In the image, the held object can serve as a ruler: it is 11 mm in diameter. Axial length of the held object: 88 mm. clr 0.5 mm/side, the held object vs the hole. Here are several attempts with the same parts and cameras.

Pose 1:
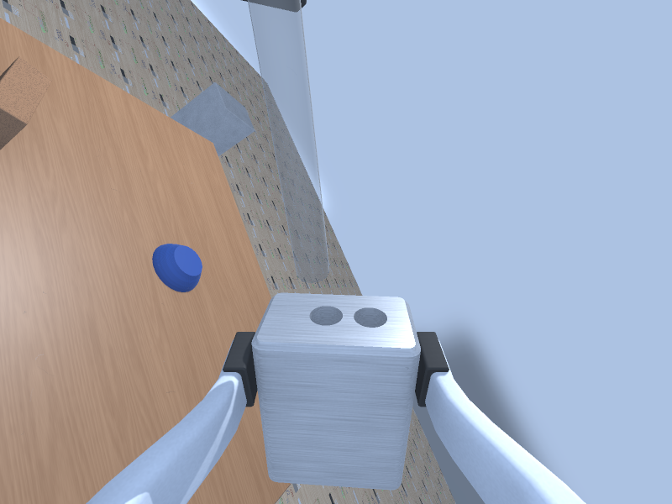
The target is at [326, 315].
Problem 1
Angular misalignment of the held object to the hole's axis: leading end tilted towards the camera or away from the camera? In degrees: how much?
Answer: Away, 9 degrees
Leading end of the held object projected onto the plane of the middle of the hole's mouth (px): [314, 318]

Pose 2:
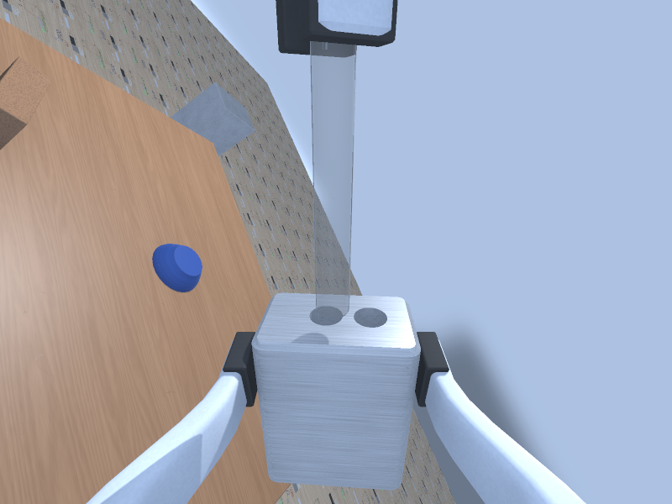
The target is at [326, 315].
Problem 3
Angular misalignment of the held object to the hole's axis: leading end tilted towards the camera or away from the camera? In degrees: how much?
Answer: 0 degrees
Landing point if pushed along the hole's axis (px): [332, 327]

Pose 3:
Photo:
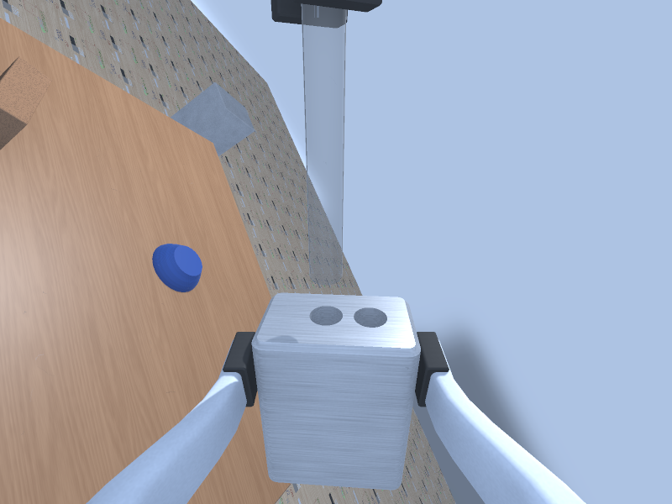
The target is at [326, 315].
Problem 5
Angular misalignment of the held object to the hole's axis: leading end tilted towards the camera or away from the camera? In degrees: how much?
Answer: 0 degrees
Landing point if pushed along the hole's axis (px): [326, 315]

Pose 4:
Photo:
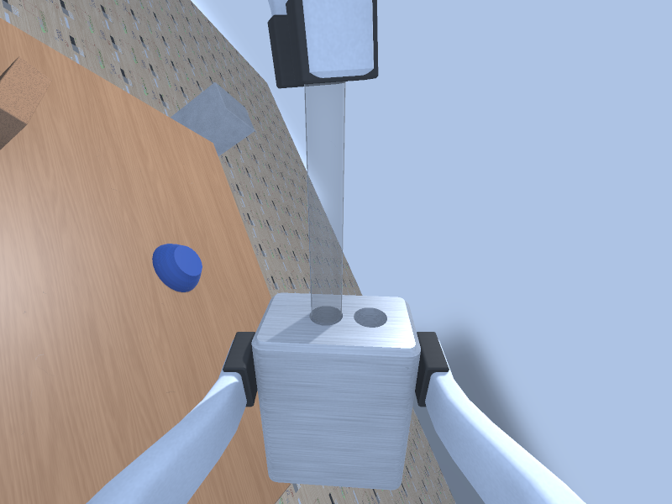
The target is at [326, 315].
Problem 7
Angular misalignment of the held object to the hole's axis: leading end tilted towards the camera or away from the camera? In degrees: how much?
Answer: 0 degrees
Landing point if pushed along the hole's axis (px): [326, 315]

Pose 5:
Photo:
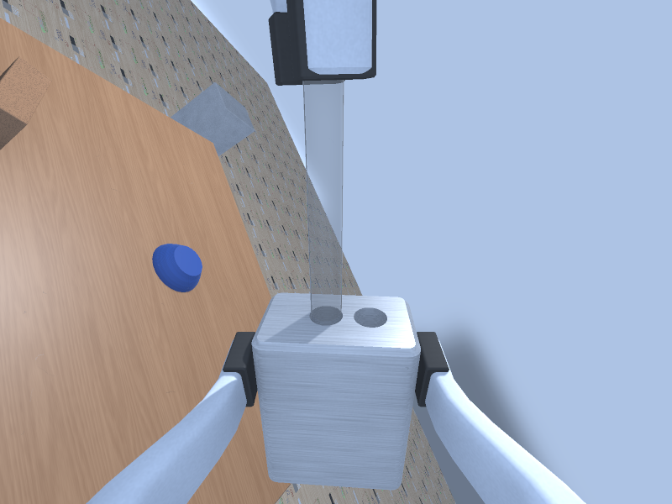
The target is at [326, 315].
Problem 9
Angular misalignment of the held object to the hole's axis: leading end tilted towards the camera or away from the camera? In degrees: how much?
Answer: Towards, 1 degree
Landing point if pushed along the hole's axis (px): [326, 314]

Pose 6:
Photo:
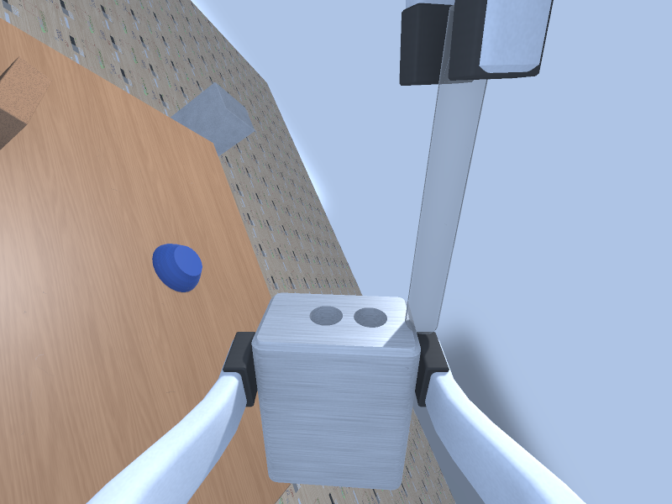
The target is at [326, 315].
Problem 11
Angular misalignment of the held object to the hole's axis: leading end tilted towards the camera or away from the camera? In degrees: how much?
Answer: Away, 2 degrees
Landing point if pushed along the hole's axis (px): [420, 325]

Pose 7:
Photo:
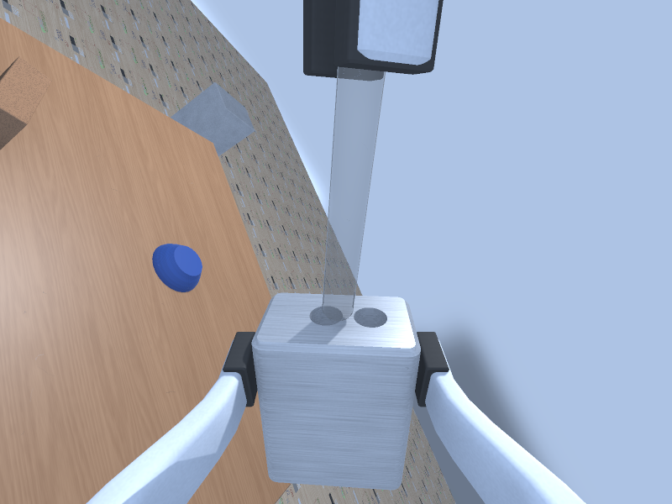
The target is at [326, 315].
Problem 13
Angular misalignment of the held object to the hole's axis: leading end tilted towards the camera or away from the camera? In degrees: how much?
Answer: Away, 9 degrees
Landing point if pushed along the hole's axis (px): [337, 316]

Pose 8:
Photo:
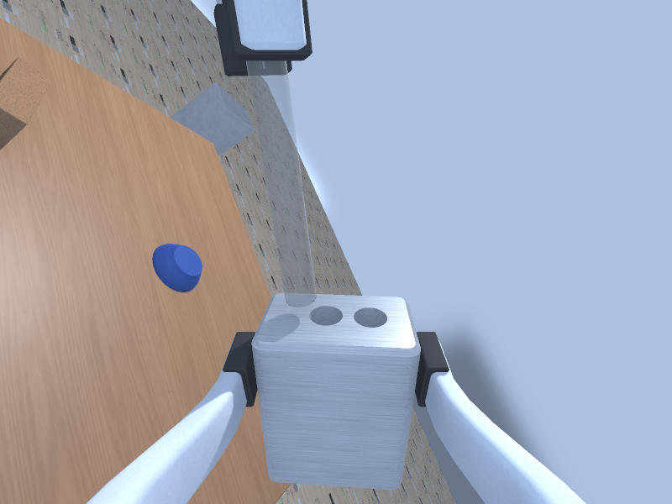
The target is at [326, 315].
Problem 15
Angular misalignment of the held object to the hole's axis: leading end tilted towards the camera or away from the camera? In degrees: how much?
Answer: Towards, 5 degrees
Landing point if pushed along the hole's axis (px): [301, 313]
